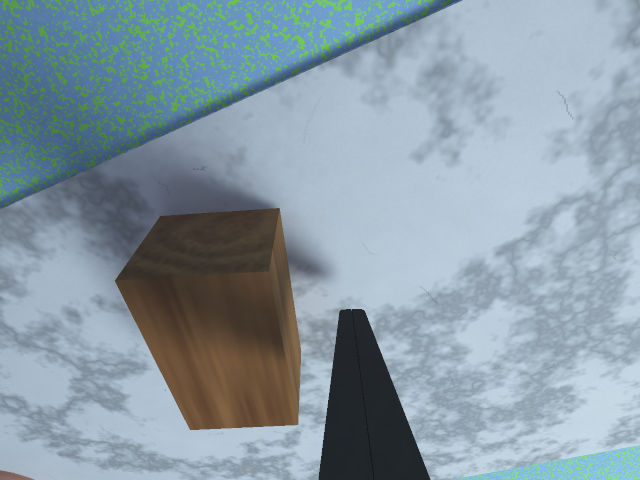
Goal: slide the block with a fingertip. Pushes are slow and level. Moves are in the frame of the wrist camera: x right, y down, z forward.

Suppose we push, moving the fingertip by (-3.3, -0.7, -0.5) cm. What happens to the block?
It slides, and turns counterclockwise by about 15° (seen from above).
